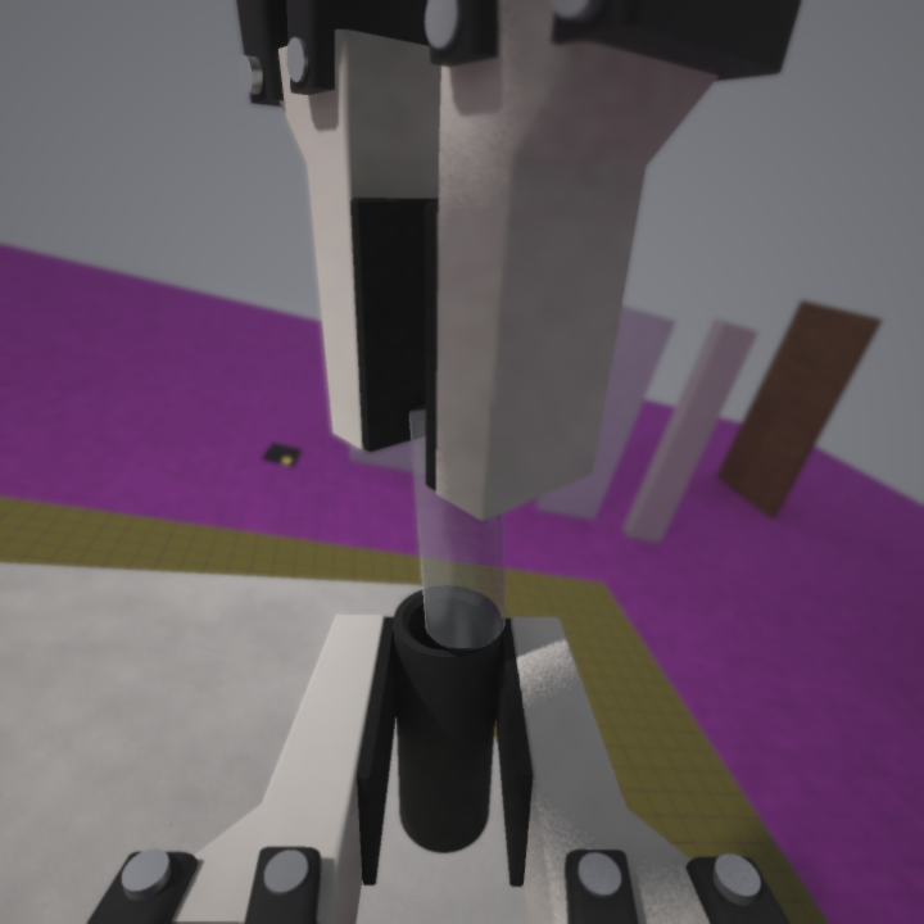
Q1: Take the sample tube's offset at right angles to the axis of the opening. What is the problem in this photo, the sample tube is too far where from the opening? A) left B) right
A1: B
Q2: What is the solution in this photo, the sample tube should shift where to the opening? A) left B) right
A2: A
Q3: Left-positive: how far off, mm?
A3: -3 mm
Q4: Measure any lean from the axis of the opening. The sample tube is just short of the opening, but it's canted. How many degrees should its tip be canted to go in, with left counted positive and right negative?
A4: +4°
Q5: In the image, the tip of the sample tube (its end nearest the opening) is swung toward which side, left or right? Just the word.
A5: right
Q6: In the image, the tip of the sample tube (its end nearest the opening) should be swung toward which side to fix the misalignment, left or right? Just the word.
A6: left
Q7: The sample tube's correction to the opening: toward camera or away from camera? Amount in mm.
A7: Away from camera, 4 mm.
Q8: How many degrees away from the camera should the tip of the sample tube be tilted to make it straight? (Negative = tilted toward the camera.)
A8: 4°
